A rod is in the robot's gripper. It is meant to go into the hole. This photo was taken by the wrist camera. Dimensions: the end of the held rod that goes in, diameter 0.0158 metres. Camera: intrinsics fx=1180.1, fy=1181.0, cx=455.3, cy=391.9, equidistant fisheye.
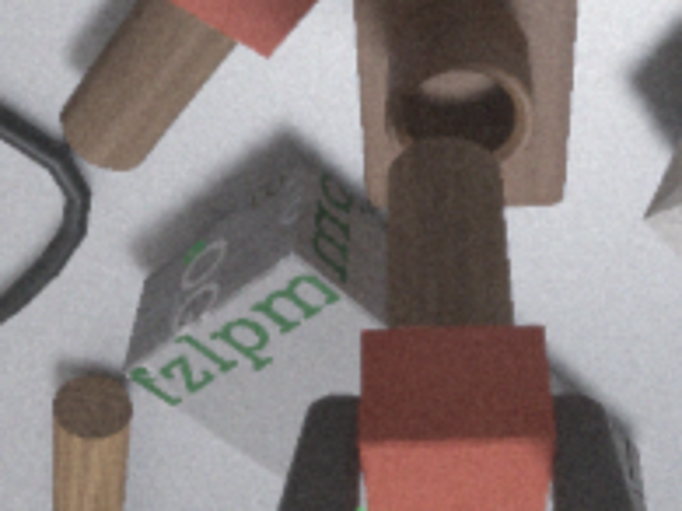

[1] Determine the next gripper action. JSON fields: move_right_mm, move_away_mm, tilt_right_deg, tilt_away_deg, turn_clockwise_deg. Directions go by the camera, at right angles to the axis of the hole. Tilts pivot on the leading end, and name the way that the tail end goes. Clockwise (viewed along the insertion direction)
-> {"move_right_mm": 2.3, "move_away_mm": -0.7, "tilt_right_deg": -1, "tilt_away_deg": -6, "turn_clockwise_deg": 0}
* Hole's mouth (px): (460, 123)
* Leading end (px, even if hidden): (444, 169)
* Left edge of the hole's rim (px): (404, 124)
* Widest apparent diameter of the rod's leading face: 85 px
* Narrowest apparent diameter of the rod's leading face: 60 px
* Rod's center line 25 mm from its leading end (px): (450, 311)
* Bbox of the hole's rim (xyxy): [404, 77, 516, 167]
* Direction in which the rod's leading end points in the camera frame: [-0.03, -0.82, 0.57]
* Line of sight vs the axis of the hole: 36 deg
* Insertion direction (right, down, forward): [-0.01, -0.75, 0.66]
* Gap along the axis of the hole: 9.6 mm
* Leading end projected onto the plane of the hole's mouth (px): (444, 127)
